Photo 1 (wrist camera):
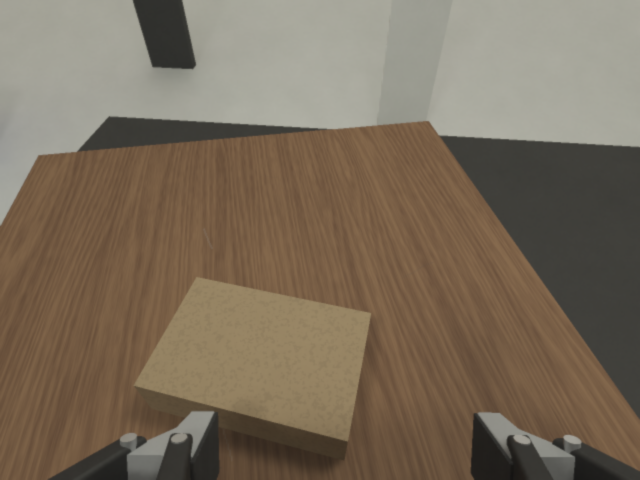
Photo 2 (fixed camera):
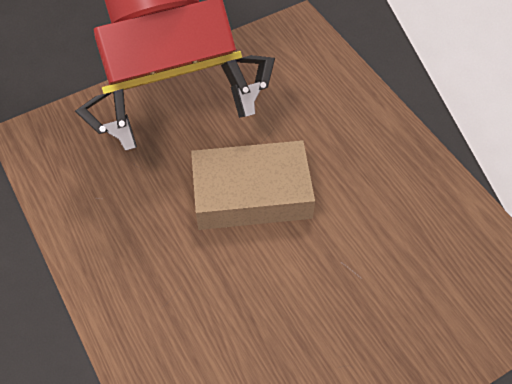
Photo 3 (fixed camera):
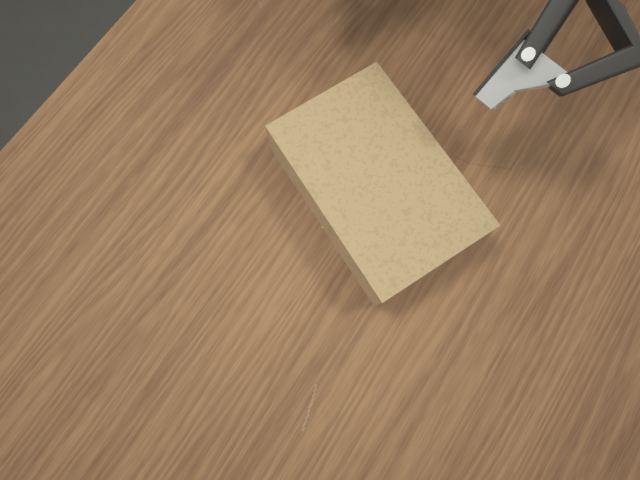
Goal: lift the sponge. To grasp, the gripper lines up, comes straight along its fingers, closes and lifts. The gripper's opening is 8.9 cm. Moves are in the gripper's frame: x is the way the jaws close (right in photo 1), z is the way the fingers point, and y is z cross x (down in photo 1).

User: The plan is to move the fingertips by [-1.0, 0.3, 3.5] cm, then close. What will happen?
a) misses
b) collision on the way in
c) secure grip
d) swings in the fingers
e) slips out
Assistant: b

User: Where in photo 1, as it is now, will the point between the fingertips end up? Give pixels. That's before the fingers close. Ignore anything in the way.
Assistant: [316, 399]

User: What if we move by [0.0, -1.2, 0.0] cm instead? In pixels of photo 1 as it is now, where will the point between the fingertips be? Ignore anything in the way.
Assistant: [346, 409]

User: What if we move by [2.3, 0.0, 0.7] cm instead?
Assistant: [407, 431]
